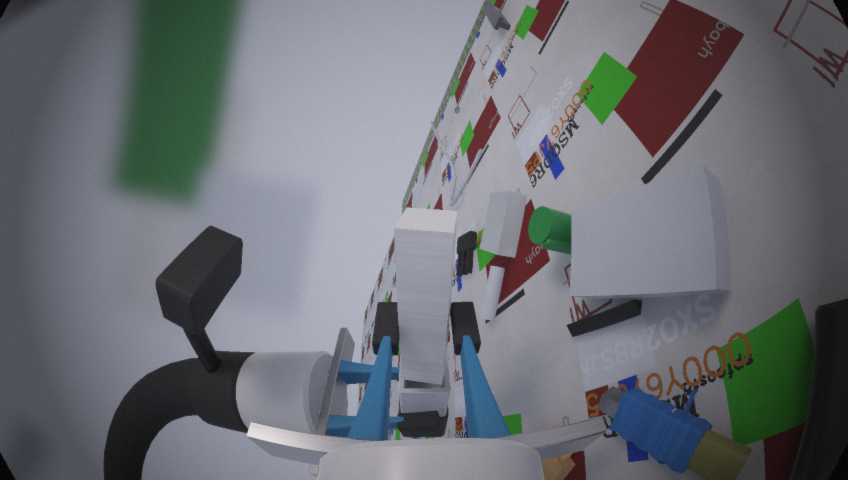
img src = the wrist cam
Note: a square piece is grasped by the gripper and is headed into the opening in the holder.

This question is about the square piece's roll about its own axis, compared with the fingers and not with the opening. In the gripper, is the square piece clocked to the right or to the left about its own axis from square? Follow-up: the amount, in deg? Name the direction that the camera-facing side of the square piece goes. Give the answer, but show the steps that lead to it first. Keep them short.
Across its tip, its midline runs from [406, 364] to [444, 369]
Square in the fingers, that would run from [405, 366] to [444, 366]
So it's rolled about 10° to the left
Answer: 10° left
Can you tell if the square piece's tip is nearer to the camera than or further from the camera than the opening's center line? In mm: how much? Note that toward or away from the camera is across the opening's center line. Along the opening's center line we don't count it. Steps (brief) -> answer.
Tip at [425, 366], opening at [424, 371]
Gap along the axis ≈ 10.0 mm
Pushed straight in, it lands at [424, 377]
Its miss has a component of 5.6 px nearer to the camera
Scale that way ≈ 1.54 px/mm
Offset = 5.6 / 1.54 = 3.6 mm
Answer: 3.6 mm nearer
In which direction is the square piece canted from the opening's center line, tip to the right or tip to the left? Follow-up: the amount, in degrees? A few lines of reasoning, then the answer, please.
Tip at [425, 366]
50 mm back along its center line: [426, 287]
If it were straight, that would be at [427, 293]
The difference has a component of 0.6 px to the left
At about 2.56 px/mm, that's 0.6 / 2.56 = 0.2 mm
Its tail end leans asin(0.2 / 50) = 0° that way
Answer: 0°
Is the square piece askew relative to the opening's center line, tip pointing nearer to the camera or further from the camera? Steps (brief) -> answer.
Tip at [425, 366]
50 mm back along its center line: [426, 287]
If it were straight, that would be at [427, 293]
The difference has a component of 6.3 px further from the camera
At about 1.67 px/mm, that's 6.3 / 1.67 = 3.8 mm
Its tail end leans asin(3.8 / 50) = 4° that way, so its tip points nearer to the camera
Answer: nearer
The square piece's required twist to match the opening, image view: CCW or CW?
CCW
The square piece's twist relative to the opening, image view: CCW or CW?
CW
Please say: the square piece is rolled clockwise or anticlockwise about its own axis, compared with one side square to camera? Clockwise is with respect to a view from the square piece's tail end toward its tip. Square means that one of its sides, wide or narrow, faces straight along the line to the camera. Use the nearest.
clockwise
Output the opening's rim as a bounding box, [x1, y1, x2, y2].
[403, 355, 445, 388]
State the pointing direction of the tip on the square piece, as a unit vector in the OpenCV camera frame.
[-0.01, 0.90, 0.44]
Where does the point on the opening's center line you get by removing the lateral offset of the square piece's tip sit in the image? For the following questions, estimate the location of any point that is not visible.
[424, 361]
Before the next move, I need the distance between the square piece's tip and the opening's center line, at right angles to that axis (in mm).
3.7
